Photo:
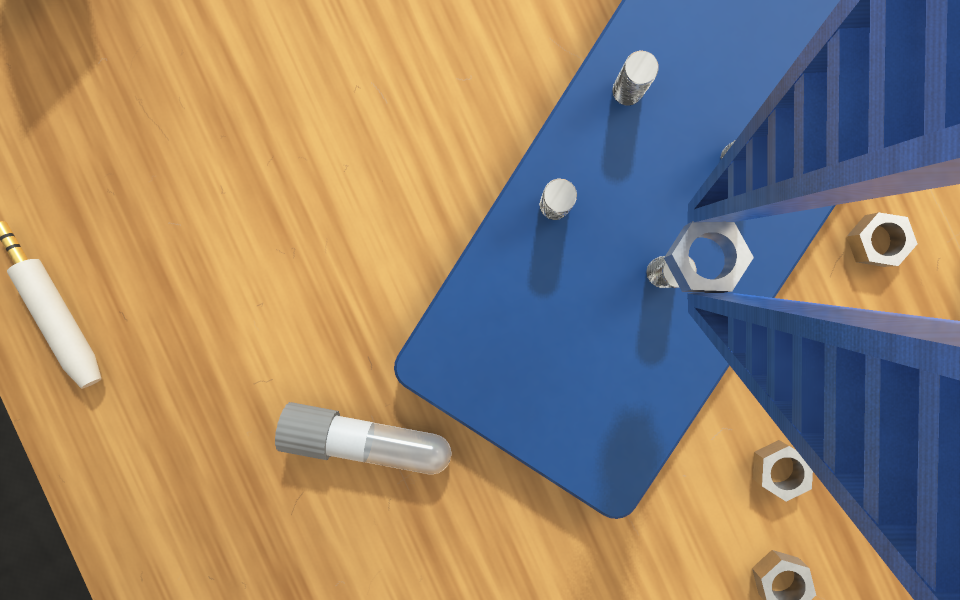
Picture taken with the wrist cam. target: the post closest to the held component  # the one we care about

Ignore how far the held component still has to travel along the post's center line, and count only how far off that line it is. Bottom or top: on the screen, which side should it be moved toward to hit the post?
bottom

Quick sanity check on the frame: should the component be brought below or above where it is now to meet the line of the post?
Below

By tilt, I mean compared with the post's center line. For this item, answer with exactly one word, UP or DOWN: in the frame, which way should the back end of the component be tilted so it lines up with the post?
DOWN

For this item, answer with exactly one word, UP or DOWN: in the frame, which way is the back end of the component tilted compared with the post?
UP

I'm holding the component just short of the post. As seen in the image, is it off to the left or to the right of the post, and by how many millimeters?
To the left, 1 mm

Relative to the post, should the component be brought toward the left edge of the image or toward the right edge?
It should be brought toward the right edge.

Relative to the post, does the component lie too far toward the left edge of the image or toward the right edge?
It lies too far toward the left edge.
